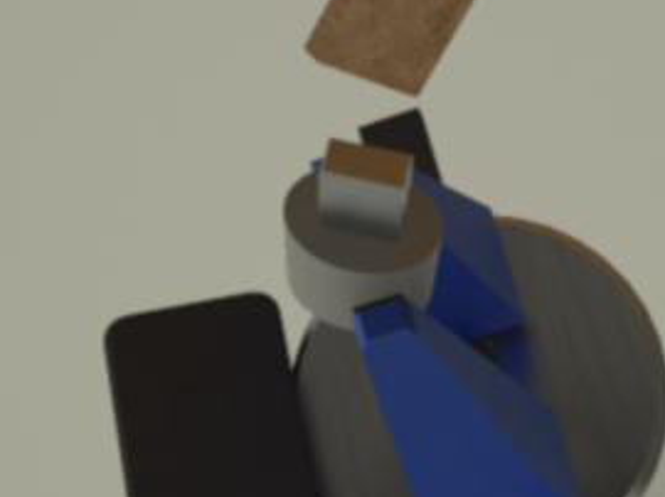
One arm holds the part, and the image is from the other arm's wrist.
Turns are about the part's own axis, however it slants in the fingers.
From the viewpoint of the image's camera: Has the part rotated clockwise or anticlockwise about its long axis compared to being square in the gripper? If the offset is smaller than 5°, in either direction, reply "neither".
clockwise

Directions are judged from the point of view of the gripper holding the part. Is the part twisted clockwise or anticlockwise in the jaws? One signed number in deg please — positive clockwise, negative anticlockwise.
-28

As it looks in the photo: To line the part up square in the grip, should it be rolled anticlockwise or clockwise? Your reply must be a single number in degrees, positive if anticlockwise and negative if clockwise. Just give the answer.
28

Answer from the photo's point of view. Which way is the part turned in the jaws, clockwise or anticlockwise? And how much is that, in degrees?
28° clockwise
